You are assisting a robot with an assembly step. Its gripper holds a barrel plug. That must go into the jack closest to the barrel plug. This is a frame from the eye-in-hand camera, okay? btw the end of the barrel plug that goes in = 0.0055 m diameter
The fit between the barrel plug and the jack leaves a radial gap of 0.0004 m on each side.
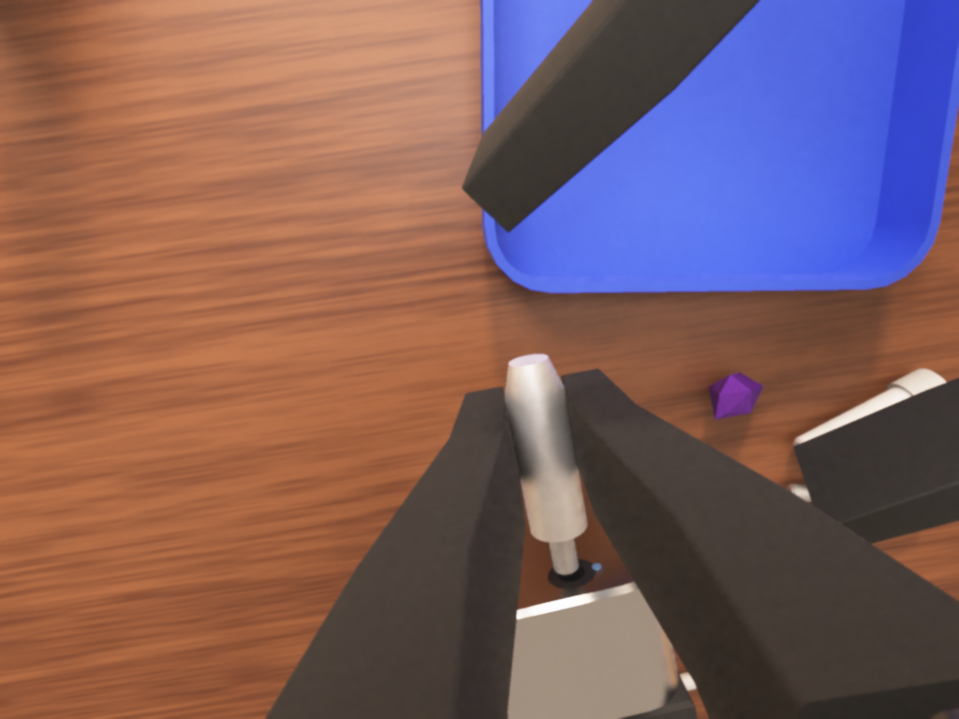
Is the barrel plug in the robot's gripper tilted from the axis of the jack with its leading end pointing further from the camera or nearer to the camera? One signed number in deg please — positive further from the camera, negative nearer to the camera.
1
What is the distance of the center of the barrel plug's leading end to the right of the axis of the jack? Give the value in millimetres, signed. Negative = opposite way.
-1
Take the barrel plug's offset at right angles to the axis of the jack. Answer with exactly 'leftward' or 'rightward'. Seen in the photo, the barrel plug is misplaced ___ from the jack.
leftward
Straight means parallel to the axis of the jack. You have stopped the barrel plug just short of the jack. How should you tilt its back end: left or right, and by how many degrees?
Left, 2°
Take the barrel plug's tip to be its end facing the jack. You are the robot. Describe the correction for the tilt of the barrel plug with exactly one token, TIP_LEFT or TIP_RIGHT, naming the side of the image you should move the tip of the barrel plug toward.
TIP_RIGHT
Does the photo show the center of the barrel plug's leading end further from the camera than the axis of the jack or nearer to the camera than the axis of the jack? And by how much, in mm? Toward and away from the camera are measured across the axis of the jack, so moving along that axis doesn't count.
Nearer, 2 mm
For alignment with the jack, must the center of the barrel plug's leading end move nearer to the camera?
No
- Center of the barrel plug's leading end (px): (566, 569)
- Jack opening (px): (571, 573)
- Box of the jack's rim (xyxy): [558, 565, 585, 581]
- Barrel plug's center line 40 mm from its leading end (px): (536, 401)
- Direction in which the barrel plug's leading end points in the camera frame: [0.19, 0.95, 0.24]
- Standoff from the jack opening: 3 mm
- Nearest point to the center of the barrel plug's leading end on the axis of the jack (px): (569, 563)
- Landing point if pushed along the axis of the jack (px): (569, 580)
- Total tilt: 3 degrees
